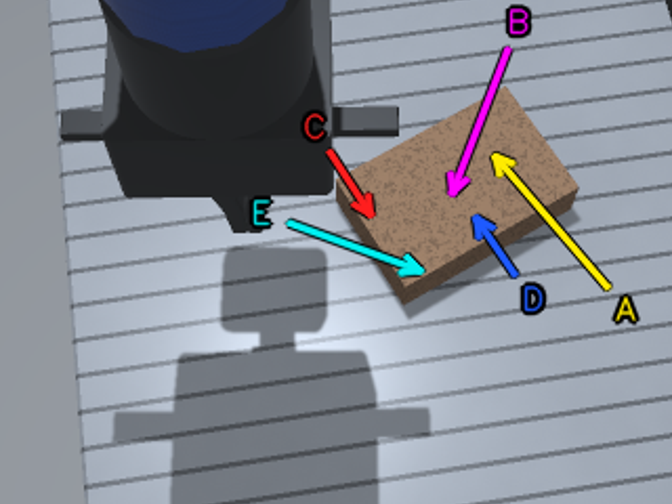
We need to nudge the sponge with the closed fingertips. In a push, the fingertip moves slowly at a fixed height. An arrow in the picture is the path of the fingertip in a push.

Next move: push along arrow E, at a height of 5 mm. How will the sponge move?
It slides, and turns counterclockwise by about 25° (seen from above).
